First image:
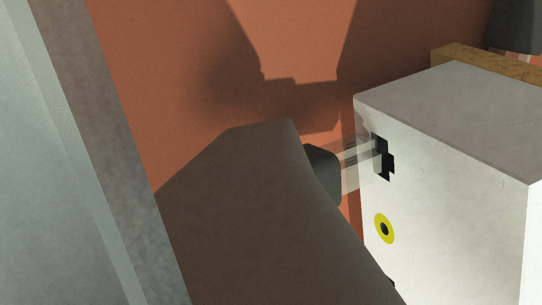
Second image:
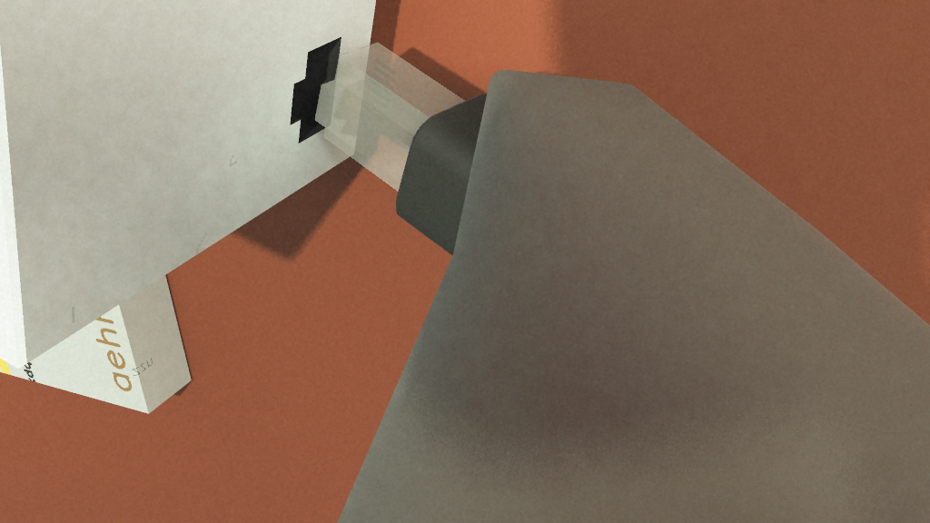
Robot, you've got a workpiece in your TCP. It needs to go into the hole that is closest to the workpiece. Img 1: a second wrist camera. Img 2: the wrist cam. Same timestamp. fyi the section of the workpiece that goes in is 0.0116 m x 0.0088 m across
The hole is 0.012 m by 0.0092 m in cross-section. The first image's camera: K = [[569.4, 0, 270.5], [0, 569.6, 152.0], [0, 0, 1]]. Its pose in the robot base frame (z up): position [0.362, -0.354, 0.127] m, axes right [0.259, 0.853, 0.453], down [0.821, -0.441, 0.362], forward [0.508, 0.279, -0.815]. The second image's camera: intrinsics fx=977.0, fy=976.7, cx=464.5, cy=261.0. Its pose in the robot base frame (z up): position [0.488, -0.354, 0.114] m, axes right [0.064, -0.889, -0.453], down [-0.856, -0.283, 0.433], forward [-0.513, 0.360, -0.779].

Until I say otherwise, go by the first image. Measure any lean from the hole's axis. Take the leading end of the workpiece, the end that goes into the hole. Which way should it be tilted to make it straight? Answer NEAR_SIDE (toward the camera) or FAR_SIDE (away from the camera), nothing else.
NEAR_SIDE
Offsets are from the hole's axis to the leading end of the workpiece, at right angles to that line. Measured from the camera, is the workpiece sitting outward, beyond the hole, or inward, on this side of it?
Outward
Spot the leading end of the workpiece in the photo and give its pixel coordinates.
(366, 156)
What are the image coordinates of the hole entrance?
(380, 156)
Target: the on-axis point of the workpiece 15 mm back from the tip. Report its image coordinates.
(322, 174)
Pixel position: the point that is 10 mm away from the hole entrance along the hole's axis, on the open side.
(347, 169)
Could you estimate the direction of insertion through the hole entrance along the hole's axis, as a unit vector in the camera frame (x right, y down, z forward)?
[0.88, -0.32, 0.35]
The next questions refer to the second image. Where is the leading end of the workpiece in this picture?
(348, 89)
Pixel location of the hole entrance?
(319, 90)
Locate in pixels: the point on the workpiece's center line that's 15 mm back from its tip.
(440, 153)
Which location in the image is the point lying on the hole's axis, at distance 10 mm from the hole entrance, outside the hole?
(390, 120)
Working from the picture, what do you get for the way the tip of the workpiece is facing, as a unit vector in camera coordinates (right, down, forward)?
[-0.75, -0.56, 0.35]
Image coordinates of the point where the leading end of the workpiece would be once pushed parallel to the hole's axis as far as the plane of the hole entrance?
(332, 82)
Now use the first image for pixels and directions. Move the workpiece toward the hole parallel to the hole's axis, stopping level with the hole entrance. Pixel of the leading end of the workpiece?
(374, 153)
